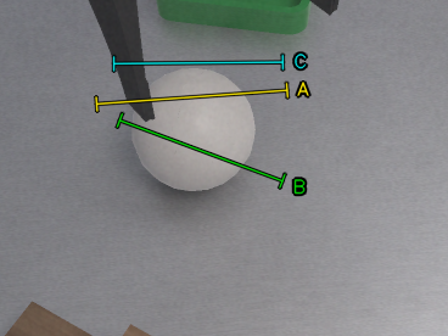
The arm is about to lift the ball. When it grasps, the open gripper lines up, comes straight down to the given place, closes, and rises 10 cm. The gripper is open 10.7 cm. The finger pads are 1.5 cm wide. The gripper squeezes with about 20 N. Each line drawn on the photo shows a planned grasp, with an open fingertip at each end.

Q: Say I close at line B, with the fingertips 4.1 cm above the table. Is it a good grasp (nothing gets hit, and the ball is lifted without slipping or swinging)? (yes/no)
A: yes
